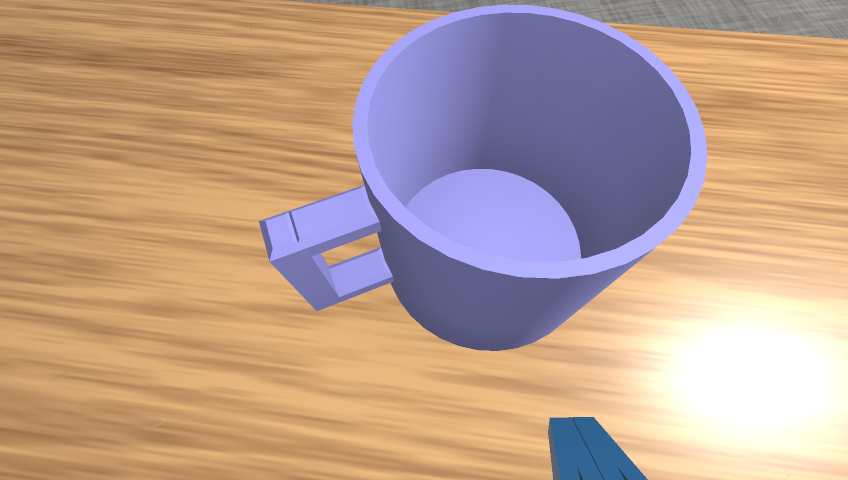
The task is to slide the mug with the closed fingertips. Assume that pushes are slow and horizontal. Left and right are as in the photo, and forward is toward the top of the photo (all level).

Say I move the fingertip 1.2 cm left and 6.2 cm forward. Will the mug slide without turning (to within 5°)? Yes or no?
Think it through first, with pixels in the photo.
The push goes from (570, 424) to (492, 182).
In the photo, it goes mostly up.
The center of mass is at (481, 216). Projected to the push's height, it's at (491, 172).
The push's line passes through the center of mass.
Pushing up, through the center of mass, slides it with almost no turn.
Answer: Yes
